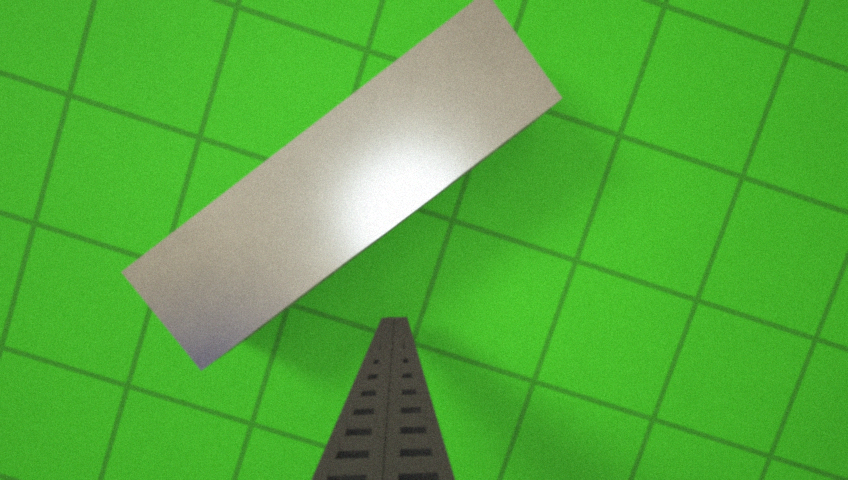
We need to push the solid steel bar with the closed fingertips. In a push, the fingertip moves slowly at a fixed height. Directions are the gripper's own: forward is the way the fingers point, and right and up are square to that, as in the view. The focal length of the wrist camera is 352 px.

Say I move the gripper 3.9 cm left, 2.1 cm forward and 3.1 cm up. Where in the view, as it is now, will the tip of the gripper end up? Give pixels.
(276, 218)

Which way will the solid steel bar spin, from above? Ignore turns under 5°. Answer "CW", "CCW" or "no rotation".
CW

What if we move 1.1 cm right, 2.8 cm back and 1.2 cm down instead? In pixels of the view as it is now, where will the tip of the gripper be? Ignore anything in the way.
(428, 422)

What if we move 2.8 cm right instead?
(474, 320)
